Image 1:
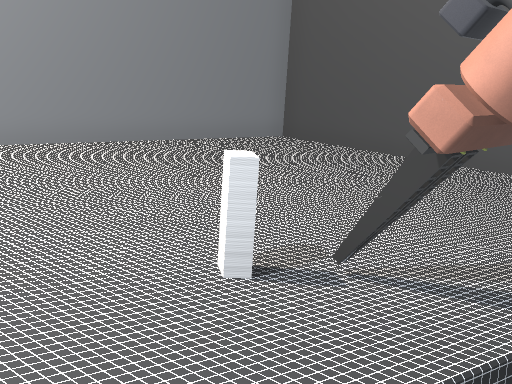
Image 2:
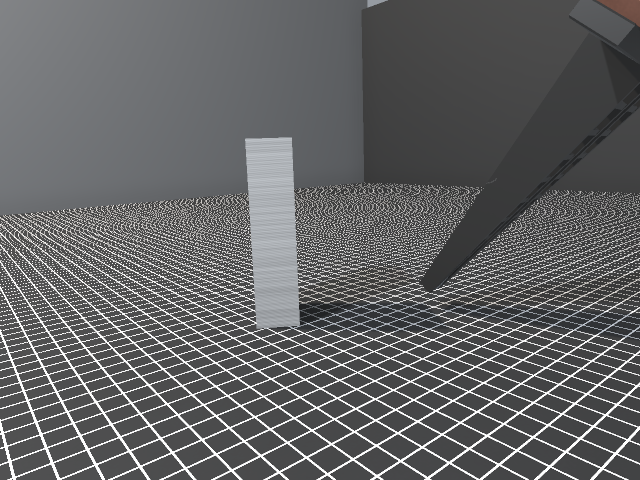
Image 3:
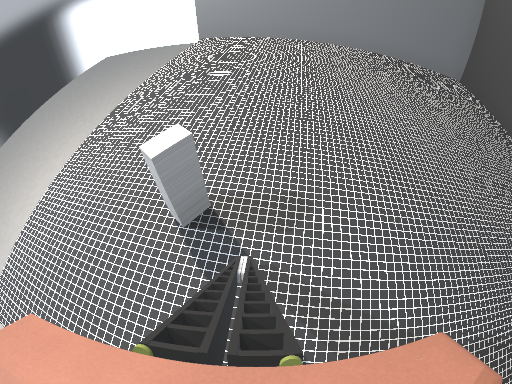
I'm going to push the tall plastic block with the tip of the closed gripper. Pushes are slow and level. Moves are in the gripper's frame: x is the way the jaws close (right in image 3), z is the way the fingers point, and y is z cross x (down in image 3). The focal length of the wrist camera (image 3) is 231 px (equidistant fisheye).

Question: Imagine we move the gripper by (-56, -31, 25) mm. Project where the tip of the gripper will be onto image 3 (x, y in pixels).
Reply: (180, 214)

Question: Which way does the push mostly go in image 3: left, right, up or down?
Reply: left

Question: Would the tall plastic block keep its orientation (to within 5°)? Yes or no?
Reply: No

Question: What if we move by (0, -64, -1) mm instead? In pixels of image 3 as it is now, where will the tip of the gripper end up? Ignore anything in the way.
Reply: (243, 171)

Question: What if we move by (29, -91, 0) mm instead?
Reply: (284, 134)

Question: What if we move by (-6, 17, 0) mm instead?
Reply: (236, 281)

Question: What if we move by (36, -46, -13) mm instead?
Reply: (297, 196)
